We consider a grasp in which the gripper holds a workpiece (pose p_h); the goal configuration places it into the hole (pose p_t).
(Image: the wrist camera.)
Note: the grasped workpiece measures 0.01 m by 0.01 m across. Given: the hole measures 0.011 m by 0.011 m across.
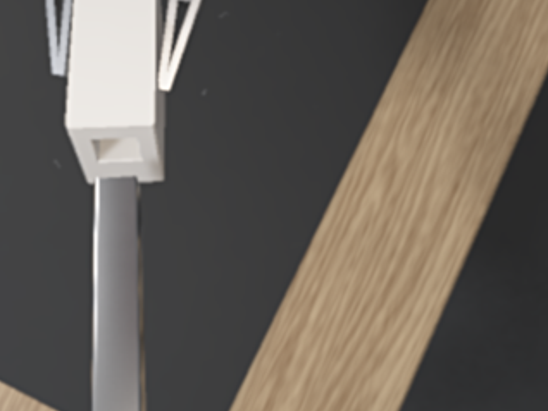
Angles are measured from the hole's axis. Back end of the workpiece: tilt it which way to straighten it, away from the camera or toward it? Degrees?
Away from the camera, 5°
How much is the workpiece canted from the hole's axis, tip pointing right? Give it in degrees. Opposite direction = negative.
-2
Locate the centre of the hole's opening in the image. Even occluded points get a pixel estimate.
(117, 150)
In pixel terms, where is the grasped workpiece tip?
(118, 188)
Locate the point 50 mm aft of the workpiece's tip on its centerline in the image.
(119, 392)
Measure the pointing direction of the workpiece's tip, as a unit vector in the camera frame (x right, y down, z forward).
[-0.03, -0.89, 0.45]
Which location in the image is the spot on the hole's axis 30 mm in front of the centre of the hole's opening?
(113, 262)
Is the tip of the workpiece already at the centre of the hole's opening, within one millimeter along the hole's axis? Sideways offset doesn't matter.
no
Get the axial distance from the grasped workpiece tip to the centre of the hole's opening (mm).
11.8 mm
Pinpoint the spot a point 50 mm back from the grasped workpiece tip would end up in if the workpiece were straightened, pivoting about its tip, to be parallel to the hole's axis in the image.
(112, 397)
